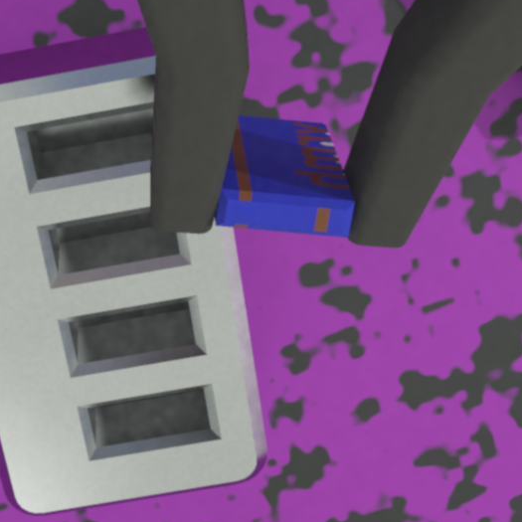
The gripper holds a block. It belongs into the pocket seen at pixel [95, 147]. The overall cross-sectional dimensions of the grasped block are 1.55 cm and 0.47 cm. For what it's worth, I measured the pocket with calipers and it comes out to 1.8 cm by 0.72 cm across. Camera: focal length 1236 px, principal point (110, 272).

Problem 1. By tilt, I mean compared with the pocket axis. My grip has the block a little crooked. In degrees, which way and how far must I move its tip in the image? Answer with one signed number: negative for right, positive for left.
3°
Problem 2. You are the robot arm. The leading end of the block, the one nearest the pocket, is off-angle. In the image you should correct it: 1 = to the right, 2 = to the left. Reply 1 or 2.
2
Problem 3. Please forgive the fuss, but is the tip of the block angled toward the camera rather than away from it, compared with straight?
Yes
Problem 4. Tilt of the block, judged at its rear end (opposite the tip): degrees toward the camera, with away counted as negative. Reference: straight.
-2°
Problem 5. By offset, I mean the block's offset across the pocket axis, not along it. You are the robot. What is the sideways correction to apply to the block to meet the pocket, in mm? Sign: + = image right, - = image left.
-23.0 mm
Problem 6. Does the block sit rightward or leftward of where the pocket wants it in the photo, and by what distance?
Rightward, 23.0 mm
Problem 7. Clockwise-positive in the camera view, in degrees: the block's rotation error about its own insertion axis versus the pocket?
15°
